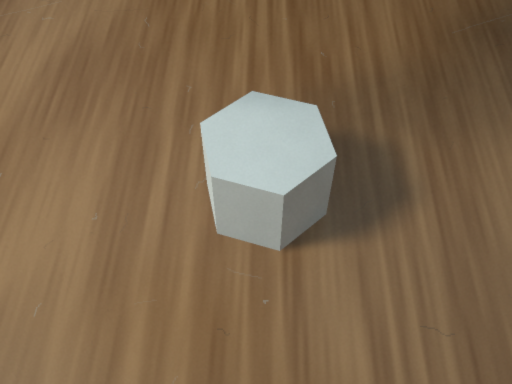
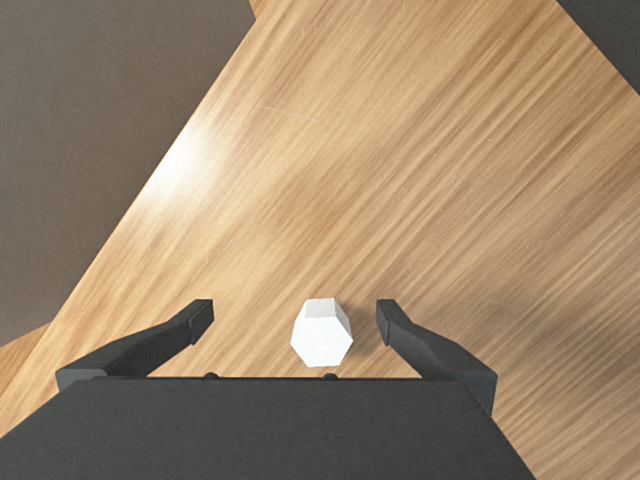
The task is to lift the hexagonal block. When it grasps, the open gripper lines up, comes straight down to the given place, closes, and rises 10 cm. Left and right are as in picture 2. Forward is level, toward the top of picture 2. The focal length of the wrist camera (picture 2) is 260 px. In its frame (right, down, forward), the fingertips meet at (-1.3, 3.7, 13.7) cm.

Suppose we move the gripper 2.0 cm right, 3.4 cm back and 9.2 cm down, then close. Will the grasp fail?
Yes

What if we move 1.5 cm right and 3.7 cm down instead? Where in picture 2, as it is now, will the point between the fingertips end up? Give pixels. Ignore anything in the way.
(322, 283)

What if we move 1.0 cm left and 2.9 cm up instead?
(262, 342)

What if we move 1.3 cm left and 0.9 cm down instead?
(273, 301)

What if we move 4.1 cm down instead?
(301, 281)
